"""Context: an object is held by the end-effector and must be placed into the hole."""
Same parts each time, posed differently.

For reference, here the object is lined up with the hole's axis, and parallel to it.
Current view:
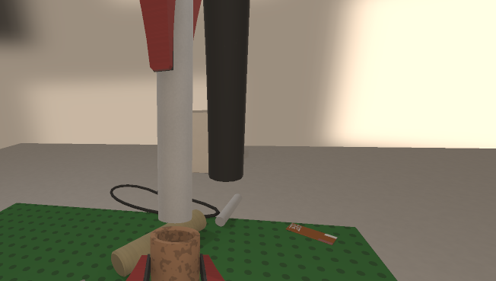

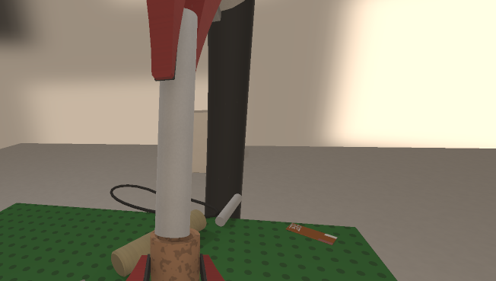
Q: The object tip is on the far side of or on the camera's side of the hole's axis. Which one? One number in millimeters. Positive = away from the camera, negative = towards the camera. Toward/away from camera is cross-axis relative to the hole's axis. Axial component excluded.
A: -4.8
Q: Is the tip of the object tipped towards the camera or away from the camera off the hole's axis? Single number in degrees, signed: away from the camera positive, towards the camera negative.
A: -6
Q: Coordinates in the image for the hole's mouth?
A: (175, 234)
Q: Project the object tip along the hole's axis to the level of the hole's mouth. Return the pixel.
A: (172, 238)

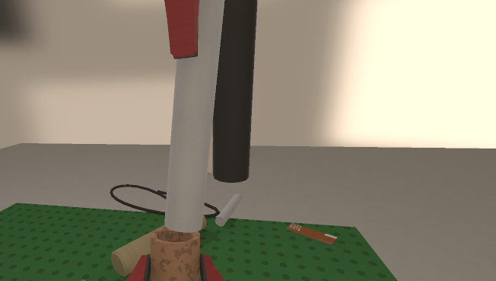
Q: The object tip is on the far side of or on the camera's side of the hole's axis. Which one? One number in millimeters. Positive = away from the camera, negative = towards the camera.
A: -12.1
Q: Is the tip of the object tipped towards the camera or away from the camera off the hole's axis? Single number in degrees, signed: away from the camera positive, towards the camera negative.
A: 2
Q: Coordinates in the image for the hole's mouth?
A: (175, 234)
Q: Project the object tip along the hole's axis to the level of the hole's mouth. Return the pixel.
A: (183, 244)

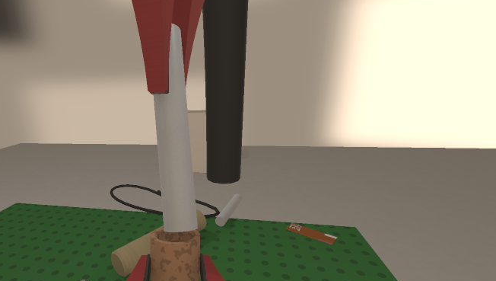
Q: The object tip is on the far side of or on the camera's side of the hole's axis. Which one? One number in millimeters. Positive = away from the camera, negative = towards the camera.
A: -0.9
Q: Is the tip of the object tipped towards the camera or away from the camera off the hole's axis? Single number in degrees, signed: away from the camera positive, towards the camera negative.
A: -11
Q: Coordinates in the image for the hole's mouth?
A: (175, 234)
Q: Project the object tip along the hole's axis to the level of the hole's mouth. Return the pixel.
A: (180, 234)

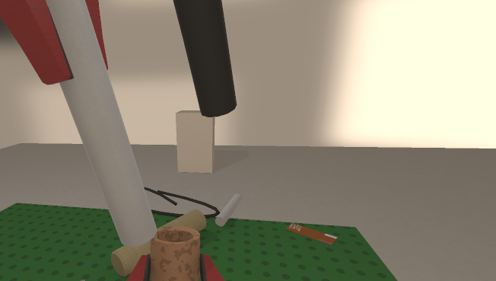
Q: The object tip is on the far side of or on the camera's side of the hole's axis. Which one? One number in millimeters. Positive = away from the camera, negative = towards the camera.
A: -10.5
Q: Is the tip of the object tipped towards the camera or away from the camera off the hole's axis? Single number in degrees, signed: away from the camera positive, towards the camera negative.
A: 14
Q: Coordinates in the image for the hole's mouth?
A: (175, 234)
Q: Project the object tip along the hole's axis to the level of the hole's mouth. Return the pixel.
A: (139, 244)

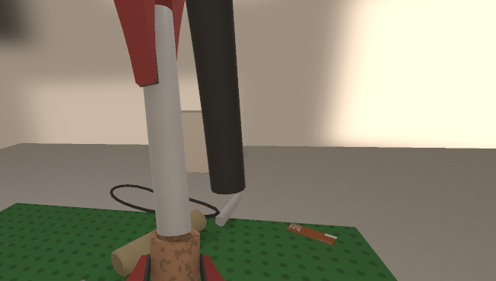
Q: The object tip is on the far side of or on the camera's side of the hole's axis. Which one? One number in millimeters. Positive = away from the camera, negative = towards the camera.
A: -3.2
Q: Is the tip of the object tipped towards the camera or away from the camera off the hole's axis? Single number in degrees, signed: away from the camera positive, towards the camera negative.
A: -4
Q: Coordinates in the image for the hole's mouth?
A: (175, 234)
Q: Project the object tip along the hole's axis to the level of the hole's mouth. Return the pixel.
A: (174, 236)

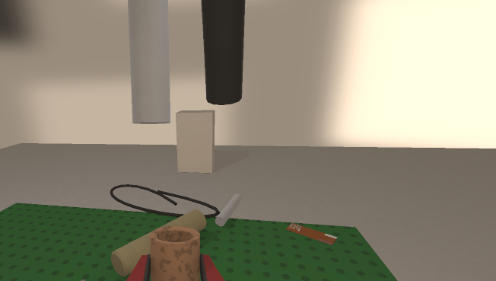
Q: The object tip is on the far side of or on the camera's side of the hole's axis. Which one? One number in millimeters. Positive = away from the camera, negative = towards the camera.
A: -6.6
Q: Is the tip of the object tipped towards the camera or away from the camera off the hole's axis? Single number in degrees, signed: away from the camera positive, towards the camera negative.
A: 0
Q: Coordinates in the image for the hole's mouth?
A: (175, 234)
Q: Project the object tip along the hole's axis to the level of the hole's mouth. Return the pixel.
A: (153, 240)

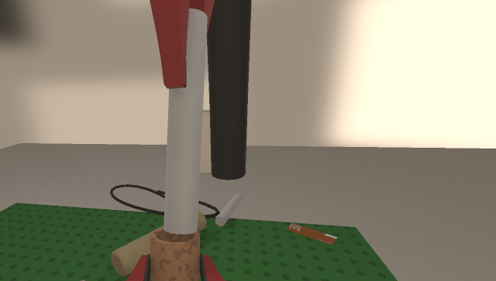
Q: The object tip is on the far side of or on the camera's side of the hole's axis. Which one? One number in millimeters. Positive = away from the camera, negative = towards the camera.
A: 0.1
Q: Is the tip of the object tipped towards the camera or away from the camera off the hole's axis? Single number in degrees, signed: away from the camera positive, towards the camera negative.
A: -3
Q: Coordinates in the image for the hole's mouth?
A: (175, 234)
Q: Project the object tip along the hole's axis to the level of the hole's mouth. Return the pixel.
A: (180, 234)
